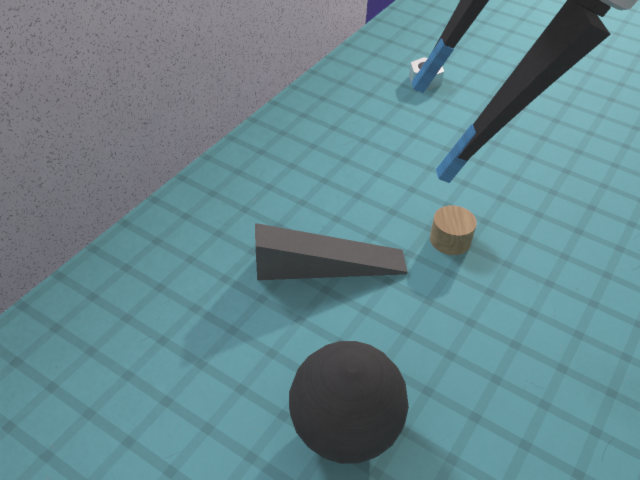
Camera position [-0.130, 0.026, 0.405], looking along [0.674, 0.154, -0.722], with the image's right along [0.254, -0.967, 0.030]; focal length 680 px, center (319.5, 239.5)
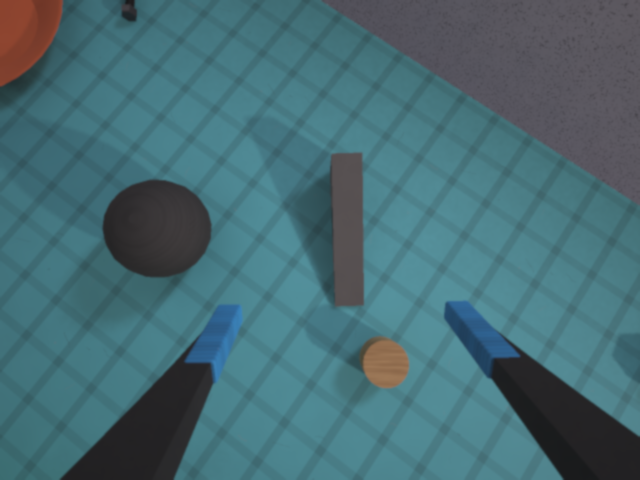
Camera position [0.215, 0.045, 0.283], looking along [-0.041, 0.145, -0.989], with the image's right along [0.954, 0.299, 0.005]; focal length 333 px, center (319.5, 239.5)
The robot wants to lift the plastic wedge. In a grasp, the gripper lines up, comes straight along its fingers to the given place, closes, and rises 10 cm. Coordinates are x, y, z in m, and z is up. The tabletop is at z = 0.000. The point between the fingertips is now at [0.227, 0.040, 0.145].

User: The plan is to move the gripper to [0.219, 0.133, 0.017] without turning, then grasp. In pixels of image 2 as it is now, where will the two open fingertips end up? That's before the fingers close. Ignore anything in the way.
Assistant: [306, 190] and [405, 188]

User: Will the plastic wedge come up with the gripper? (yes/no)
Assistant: yes

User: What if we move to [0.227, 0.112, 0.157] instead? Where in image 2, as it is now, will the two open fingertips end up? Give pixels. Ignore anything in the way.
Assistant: [296, 141] and [499, 139]

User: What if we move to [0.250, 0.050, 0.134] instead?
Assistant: [304, 305] and [490, 302]
